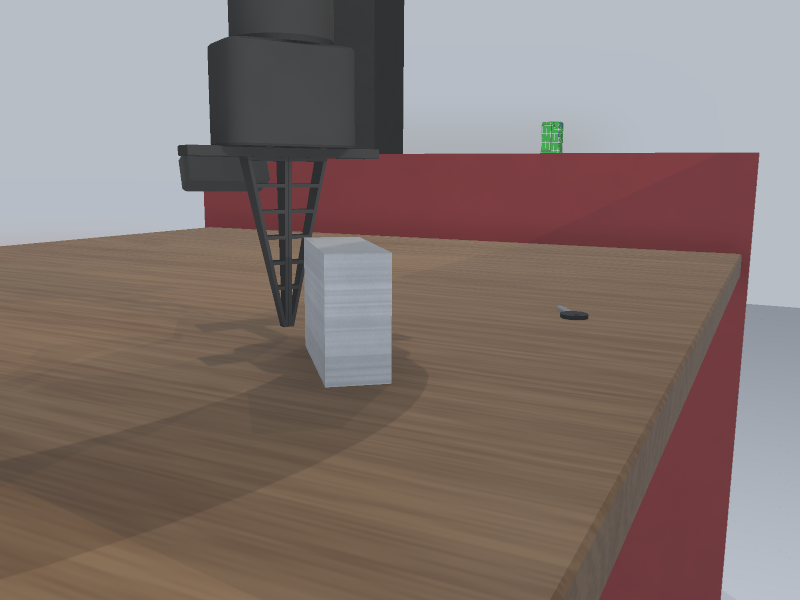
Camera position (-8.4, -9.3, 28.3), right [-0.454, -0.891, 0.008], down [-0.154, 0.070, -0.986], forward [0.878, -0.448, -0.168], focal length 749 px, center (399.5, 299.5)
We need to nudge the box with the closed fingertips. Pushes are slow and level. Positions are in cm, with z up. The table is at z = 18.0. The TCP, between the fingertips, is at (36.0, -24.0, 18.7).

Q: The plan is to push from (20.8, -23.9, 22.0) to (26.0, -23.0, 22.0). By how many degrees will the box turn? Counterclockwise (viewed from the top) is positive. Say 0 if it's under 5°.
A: -8

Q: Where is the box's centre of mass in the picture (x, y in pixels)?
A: (343, 304)
